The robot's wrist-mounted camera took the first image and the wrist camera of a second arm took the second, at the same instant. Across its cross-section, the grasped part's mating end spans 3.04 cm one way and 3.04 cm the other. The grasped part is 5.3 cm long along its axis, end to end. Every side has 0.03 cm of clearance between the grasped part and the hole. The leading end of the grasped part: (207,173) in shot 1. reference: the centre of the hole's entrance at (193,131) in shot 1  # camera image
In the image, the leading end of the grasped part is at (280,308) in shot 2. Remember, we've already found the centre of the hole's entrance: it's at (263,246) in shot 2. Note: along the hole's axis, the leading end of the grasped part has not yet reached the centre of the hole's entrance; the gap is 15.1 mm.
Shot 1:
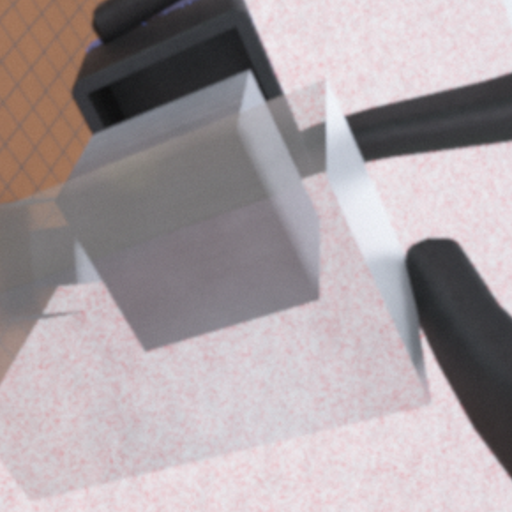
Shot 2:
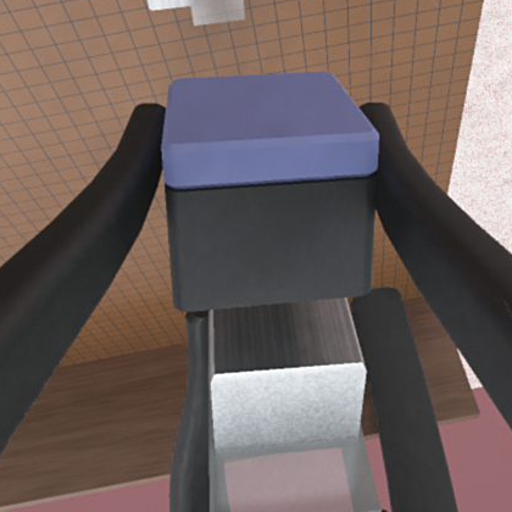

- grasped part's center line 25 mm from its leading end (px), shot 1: (187,247)
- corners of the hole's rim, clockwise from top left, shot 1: (86,93), (236,25), (298,167), (155,226)
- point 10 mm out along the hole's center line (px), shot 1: (194,149)
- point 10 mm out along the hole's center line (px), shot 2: (264,286)
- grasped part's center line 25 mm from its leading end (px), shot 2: (279,383)
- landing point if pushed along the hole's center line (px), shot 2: (279,247)
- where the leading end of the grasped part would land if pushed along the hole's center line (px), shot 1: (205,143)
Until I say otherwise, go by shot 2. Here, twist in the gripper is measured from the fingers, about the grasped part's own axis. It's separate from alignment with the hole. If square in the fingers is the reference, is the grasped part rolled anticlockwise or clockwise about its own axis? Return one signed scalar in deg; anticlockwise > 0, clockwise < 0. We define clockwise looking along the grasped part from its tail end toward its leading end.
27
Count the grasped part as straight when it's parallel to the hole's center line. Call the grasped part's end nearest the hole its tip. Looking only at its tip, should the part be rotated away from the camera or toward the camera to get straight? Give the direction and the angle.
Away from the camera, 10°
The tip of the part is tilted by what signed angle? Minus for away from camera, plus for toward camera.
+10°
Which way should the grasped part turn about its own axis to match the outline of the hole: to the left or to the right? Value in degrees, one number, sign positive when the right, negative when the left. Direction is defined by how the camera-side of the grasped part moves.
2
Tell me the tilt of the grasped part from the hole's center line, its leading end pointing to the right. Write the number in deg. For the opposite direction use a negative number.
1
